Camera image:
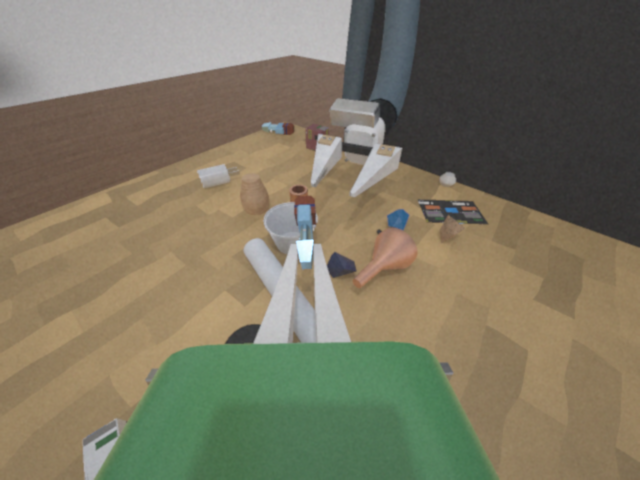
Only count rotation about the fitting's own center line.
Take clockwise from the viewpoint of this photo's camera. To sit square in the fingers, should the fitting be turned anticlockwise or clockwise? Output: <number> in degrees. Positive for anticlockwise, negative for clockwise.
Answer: -4
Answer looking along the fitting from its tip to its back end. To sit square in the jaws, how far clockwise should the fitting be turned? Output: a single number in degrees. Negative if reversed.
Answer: -4
